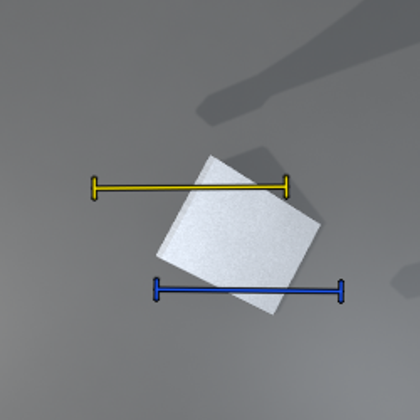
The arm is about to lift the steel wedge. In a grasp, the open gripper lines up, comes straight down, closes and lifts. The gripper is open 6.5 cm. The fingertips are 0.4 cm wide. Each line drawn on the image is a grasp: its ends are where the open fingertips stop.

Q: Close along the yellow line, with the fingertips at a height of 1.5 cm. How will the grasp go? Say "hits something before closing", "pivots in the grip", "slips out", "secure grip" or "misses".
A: slips out
